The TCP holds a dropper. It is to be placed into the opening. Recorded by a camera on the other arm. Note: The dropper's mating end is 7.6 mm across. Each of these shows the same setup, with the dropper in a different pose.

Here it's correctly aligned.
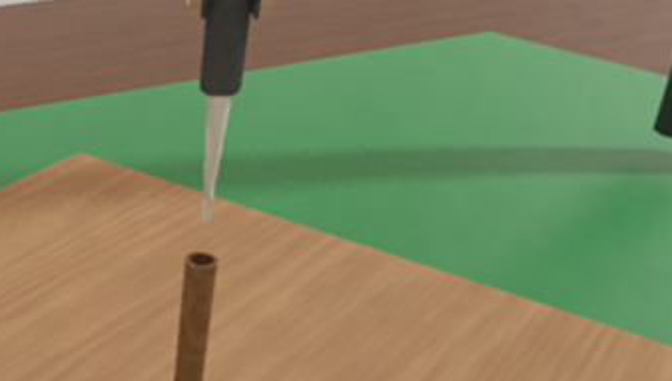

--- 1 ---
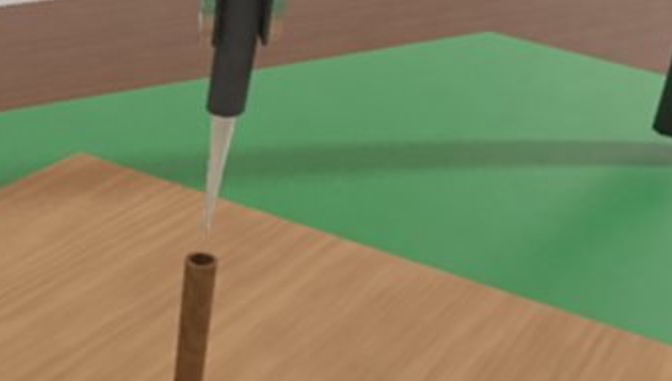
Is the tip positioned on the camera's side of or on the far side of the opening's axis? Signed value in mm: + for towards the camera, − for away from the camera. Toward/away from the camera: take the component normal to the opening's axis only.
-11
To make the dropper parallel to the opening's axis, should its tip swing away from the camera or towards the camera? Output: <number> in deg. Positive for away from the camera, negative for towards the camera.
1

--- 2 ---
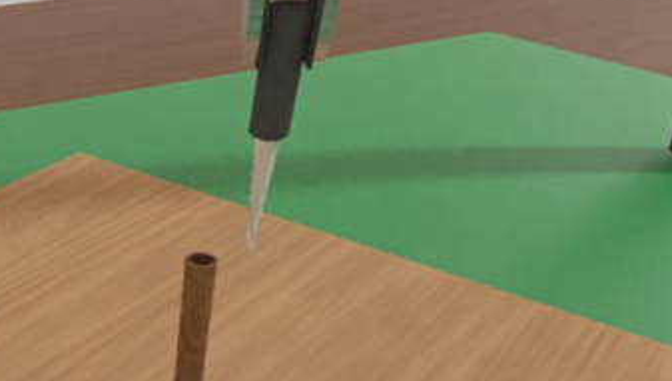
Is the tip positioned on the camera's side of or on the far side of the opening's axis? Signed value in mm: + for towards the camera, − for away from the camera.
-8
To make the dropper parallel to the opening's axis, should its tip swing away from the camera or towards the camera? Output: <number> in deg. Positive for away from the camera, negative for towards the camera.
-3
